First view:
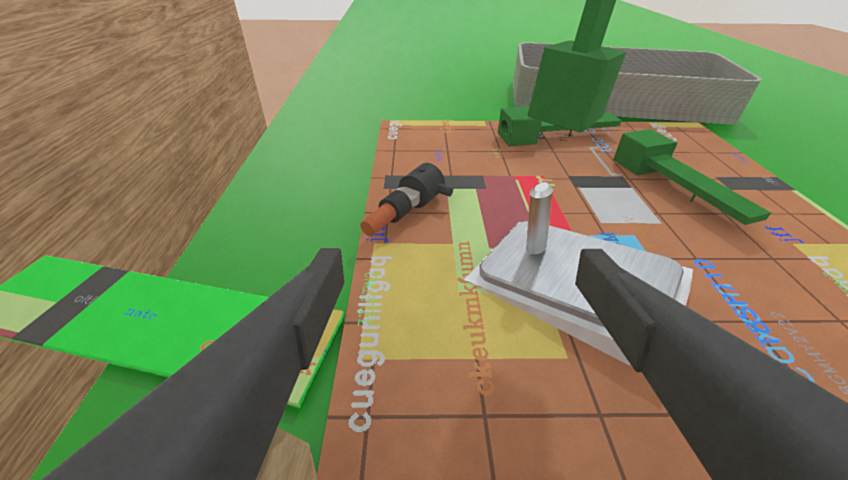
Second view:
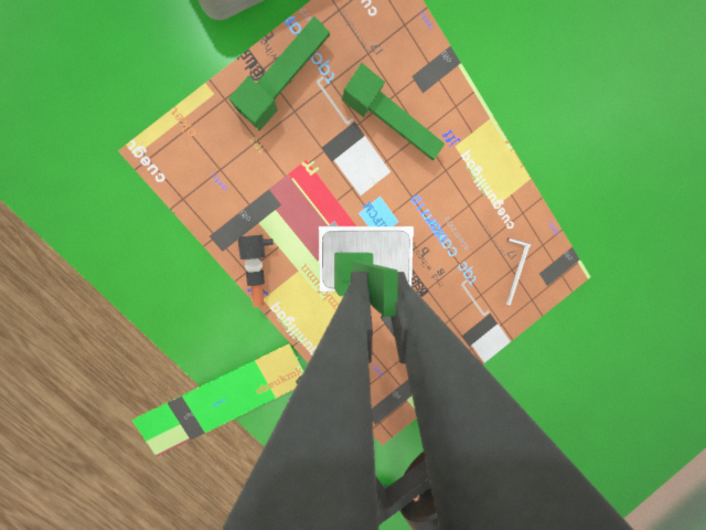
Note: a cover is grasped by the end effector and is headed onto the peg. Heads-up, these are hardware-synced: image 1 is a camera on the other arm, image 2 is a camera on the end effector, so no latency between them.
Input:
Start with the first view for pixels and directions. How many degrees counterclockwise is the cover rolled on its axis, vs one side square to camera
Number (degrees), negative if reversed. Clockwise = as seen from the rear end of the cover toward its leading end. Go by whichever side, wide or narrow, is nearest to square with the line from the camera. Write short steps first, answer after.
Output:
Across its leading end, its midline runs from x=539, y=109 to x=593, y=124
Square to the camera, that would run from x=537, y=110 to x=594, y=122
So it's rolled about 15° clockwise
So: -15
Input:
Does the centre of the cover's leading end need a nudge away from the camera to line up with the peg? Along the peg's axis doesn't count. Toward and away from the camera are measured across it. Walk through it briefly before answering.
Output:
Leading end at x=565, y=116, peg at x=541, y=187
Gap along the axis ≈ 31.3 mm
Pushed straight on, it lands at x=556, y=192
Its miss has a component of 4.9 px towards the camera
Scale that way ≈ 1.11 px/mm
Offset = 4.9 / 1.11 = 4.4 mm
So: Yes
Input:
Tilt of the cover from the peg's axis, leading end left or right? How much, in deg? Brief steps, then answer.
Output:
Leading end at x=565, y=116
30 mm back along its center line: x=594, y=23
If it were straight, that would be at x=576, y=22
The difference has a component of 18.7 px right
At about 3.38 px/mm, that's 18.7 / 3.38 = 5.5 mm
Its rear end leans asin(5.5 / 30) = 11° that way, so its leading end points left
So: 11° left
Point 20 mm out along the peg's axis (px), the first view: x=545, y=141
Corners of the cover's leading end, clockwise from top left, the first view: x=525, y=116, x=552, y=102, x=603, y=116, x=581, y=133
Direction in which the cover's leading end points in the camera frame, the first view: [-0.08, 0.79, 0.60]
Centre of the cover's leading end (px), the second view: x=349, y=271
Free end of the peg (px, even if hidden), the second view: x=341, y=262
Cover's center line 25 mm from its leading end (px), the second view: x=356, y=275
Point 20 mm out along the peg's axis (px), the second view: x=339, y=266
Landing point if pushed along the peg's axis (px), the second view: x=350, y=265
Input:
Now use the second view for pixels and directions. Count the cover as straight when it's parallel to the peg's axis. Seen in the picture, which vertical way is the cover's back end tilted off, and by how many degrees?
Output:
Up, 4°
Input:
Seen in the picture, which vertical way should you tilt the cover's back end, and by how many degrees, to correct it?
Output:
Down, 4°
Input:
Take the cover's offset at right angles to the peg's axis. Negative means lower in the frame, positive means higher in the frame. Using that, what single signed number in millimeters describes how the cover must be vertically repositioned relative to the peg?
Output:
+2.0 mm
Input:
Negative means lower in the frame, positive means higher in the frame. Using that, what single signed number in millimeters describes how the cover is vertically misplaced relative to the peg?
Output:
-2.0 mm
